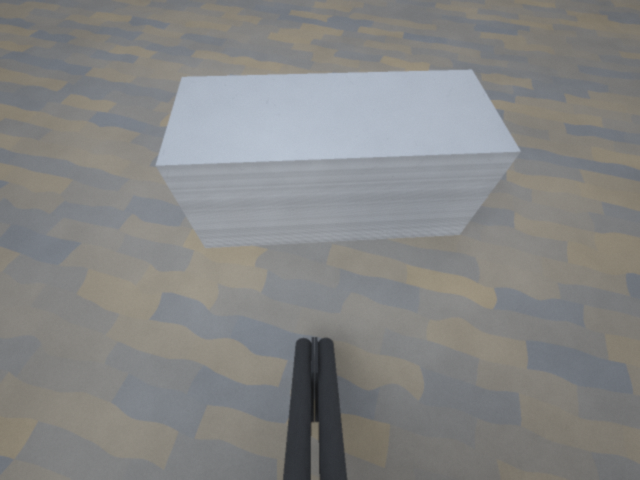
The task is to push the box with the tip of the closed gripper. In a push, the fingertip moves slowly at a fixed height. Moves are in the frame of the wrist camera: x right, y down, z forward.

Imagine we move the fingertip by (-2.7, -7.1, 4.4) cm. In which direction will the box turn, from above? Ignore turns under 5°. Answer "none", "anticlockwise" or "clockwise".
clockwise

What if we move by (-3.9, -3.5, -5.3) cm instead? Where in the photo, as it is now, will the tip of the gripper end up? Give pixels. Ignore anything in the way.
(126, 293)

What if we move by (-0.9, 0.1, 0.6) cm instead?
(291, 356)

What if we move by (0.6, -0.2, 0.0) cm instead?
(331, 354)
